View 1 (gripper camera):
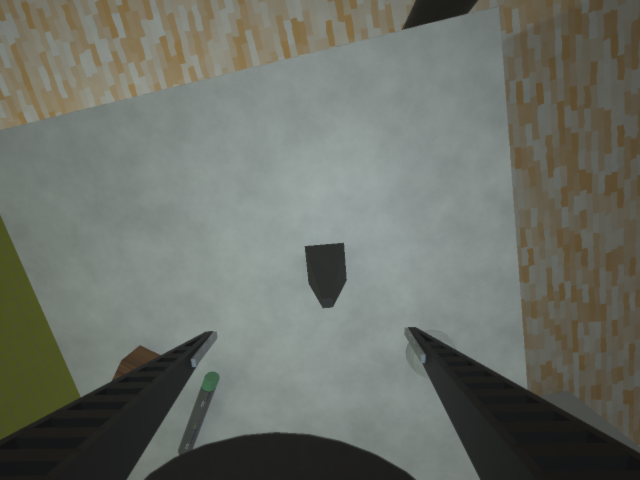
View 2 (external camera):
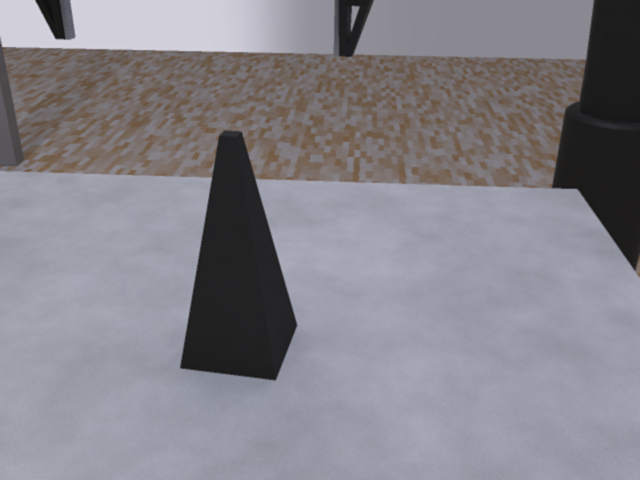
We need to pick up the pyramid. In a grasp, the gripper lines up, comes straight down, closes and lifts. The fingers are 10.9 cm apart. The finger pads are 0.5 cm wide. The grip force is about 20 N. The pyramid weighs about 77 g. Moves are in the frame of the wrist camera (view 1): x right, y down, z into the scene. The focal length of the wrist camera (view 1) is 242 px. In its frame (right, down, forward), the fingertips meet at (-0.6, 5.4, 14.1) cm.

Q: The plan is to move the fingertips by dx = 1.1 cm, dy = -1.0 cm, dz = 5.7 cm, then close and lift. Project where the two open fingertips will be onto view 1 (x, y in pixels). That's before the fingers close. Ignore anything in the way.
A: (259, 294) and (392, 291)

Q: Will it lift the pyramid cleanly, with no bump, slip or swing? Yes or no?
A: Yes

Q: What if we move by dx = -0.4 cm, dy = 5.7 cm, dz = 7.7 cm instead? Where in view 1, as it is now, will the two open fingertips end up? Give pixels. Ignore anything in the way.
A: (248, 364) and (369, 362)

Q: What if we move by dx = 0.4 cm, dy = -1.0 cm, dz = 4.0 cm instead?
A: (245, 300) and (391, 297)
